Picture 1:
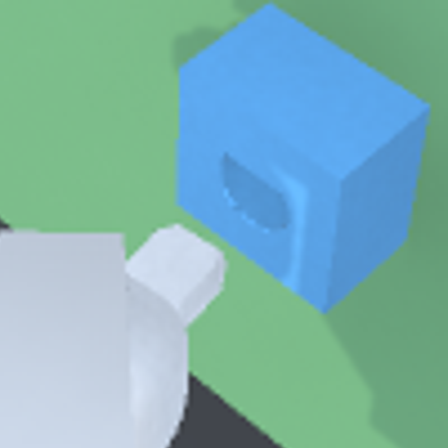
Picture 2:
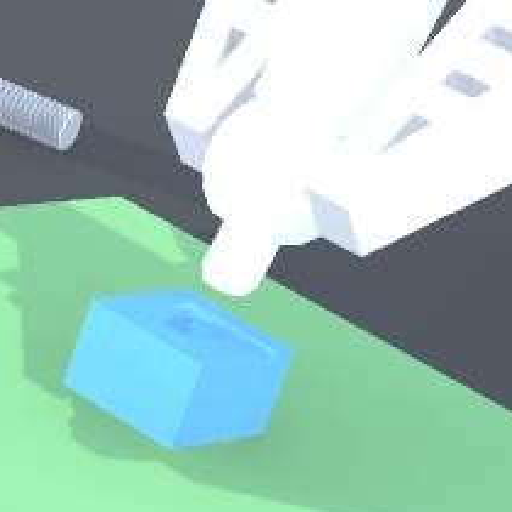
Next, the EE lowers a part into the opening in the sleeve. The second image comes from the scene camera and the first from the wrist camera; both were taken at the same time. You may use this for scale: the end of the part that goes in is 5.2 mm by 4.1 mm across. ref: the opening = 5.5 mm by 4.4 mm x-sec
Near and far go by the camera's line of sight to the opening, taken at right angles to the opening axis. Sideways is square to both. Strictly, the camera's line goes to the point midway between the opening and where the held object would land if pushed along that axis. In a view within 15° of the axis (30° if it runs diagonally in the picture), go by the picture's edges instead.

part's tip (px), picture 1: x=199, y=248
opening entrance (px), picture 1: x=253, y=193
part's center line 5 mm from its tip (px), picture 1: x=147, y=305
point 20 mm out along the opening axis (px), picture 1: x=5, y=394
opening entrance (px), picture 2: x=193, y=324
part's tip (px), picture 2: x=223, y=284
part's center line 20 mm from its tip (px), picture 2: x=338, y=67
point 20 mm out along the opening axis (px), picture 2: x=276, y=103
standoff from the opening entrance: 4 mm
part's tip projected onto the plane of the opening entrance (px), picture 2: x=205, y=332
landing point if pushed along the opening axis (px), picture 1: x=249, y=207

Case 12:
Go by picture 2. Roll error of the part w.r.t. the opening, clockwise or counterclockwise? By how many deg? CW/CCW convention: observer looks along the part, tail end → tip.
0 deg

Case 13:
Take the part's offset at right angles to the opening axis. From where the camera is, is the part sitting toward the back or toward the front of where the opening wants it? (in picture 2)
front

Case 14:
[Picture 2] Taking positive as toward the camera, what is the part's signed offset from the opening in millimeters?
+1 mm

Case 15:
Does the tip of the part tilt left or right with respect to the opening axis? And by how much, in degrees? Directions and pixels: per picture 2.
left, 7 deg

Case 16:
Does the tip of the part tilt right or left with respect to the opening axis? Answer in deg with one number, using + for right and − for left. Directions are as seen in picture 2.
-7

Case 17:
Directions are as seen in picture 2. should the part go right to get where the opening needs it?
no

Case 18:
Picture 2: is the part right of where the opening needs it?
yes
